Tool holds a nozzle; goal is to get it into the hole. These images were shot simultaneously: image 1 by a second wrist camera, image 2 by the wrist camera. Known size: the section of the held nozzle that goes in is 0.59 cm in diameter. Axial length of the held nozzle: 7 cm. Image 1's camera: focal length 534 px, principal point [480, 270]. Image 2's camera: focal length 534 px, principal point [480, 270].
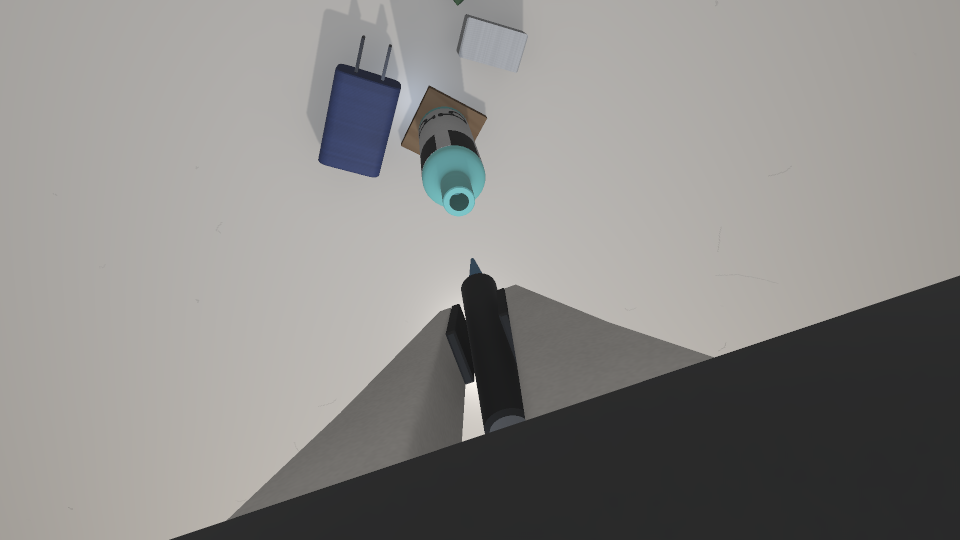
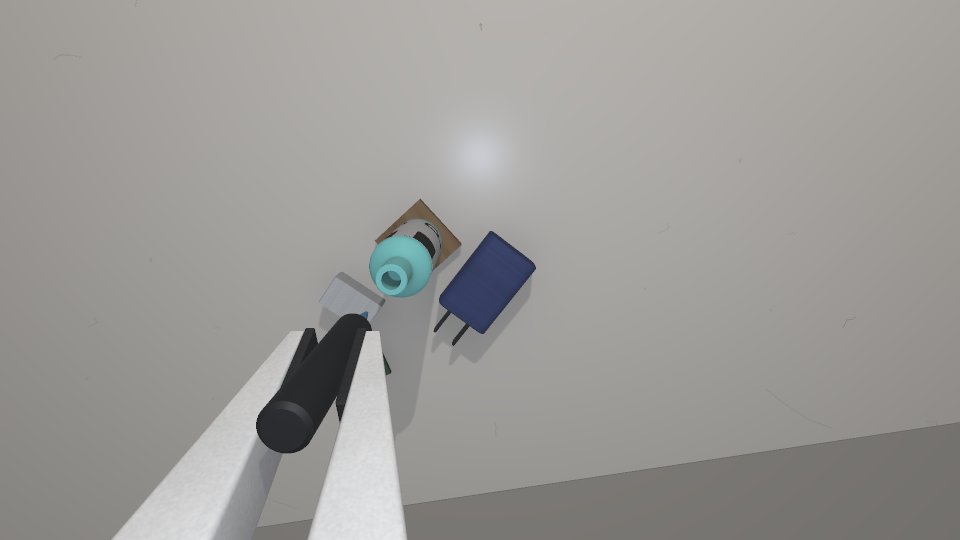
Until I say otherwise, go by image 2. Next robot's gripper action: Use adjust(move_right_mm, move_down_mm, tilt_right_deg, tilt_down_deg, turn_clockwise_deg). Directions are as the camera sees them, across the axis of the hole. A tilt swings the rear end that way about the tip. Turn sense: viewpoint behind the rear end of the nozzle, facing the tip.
adjust(0.2, 0.1, 0, 0, 0)
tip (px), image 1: [472, 259]
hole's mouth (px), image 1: [459, 202]
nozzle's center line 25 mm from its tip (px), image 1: [482, 304]
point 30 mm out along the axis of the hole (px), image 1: [467, 238]
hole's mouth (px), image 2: [391, 280]
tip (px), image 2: [366, 313]
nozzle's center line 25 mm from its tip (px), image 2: [345, 341]
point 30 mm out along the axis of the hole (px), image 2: [376, 301]
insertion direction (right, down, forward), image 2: [0.00, -0.21, 0.98]
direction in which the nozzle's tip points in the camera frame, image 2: [0.00, -0.22, 0.98]
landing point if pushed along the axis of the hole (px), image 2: [390, 280]
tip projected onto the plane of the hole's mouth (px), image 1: [459, 202]

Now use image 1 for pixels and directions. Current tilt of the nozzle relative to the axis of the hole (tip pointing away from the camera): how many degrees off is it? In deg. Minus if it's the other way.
0
